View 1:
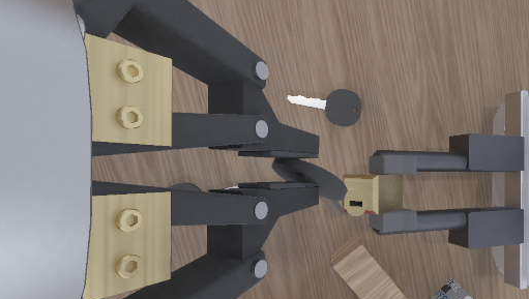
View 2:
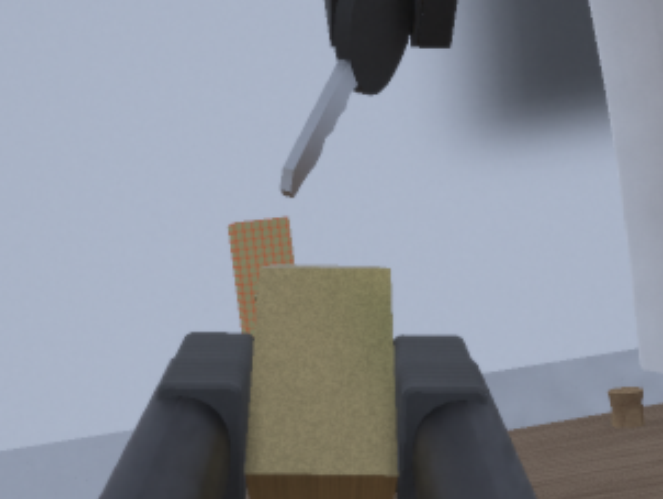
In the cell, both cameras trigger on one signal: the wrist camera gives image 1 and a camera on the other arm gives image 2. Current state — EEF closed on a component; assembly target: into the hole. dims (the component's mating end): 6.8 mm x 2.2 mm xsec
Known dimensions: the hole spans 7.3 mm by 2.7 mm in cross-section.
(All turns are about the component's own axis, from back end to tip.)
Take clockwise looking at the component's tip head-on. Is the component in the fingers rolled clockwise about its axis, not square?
No
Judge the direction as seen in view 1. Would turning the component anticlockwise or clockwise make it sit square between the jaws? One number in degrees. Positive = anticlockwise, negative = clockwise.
+17
